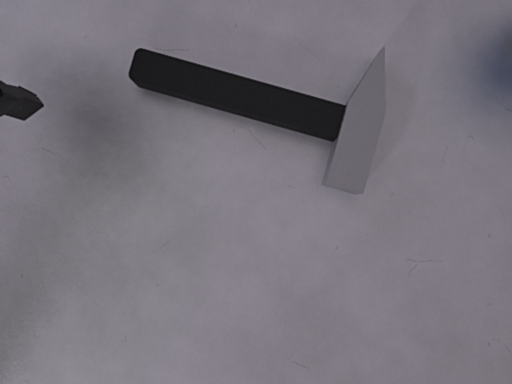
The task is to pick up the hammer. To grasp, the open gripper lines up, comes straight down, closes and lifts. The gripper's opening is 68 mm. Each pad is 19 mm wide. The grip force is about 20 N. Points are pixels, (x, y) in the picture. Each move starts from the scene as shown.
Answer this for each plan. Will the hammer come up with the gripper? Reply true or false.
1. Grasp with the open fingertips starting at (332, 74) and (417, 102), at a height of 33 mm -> false
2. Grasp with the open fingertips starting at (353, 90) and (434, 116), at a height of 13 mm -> false
